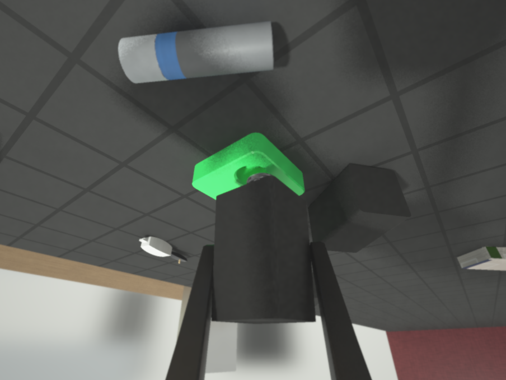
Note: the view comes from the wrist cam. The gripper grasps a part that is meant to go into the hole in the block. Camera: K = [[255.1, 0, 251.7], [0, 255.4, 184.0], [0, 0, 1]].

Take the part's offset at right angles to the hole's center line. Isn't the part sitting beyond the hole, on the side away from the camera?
No
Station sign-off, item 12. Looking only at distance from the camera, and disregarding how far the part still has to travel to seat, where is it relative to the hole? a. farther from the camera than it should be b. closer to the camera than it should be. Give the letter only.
b
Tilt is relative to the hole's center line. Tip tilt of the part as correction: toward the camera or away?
As correction, the tip should be tilted 3° away from the camera.
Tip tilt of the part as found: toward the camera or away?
As found, the tip is tilted 3° toward the camera.
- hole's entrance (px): (251, 176)
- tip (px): (261, 180)
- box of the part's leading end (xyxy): [247, 172, 275, 187]
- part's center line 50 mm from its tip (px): (263, 281)
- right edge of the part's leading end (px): (275, 180)
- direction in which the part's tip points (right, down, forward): [0.00, -0.86, 0.51]
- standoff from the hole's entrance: 3.9 mm
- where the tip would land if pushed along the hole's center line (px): (261, 174)
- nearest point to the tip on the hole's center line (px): (251, 182)
